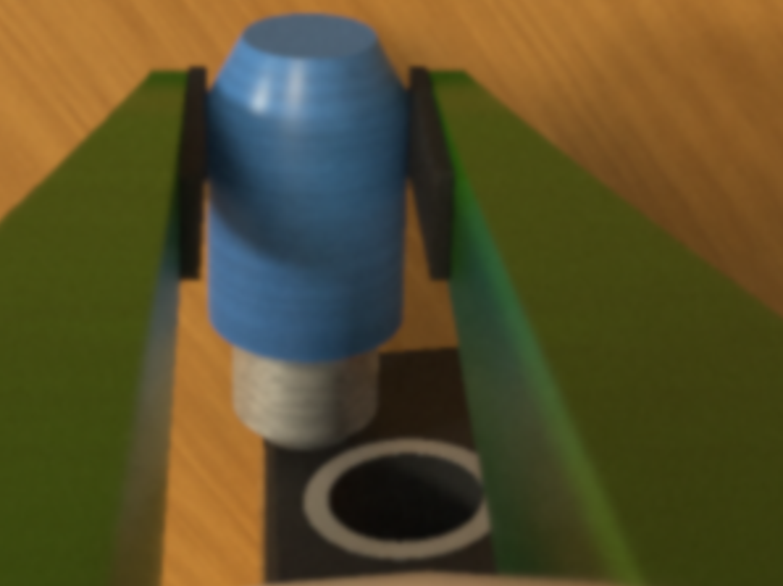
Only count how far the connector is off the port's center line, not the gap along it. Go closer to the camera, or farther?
Closer.
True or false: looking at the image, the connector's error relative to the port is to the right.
False
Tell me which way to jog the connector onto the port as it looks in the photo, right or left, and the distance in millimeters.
Right, 10.3 millimeters
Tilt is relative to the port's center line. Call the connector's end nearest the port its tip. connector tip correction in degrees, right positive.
5
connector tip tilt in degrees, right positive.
-5
